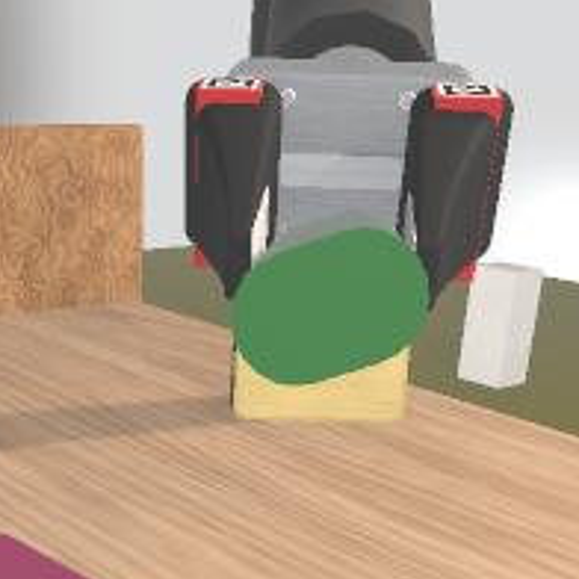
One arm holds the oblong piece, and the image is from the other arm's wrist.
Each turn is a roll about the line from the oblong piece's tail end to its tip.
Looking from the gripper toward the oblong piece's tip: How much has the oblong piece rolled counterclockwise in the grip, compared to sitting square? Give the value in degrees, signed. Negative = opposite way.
-21.1
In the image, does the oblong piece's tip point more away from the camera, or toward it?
toward
